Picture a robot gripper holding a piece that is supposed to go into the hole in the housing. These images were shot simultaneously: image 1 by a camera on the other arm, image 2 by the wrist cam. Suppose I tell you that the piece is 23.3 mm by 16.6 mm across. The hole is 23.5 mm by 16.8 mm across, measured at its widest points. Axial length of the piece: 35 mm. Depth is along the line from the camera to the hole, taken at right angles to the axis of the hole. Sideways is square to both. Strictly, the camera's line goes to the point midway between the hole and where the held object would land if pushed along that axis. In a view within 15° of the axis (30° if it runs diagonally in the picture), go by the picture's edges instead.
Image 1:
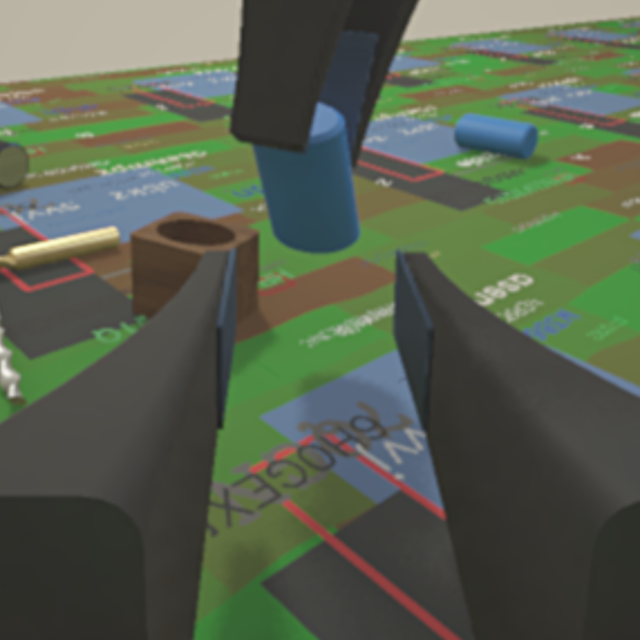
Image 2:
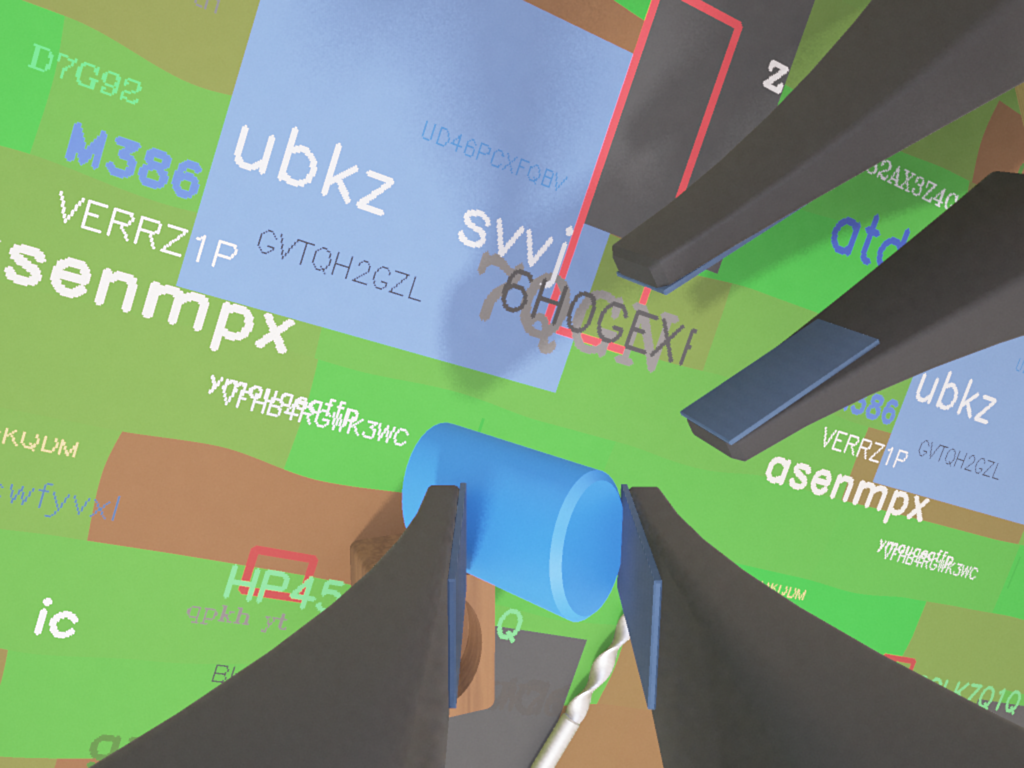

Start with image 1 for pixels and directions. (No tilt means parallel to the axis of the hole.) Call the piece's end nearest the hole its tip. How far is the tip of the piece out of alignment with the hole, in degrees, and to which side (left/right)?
12 degrees, right
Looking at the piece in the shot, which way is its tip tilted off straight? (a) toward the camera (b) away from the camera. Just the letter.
b
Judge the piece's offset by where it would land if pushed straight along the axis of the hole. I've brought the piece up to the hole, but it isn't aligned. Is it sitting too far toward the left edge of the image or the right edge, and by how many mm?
The right edge, 31.1 mm
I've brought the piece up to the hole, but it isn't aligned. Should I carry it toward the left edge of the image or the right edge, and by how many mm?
The left edge, 31.1 mm
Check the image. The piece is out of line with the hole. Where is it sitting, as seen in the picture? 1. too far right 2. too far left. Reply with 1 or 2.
1
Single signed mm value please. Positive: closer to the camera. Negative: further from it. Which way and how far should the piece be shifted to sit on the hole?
-15.6
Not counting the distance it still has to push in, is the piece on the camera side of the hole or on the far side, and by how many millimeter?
On the camera side, 15.6 mm.
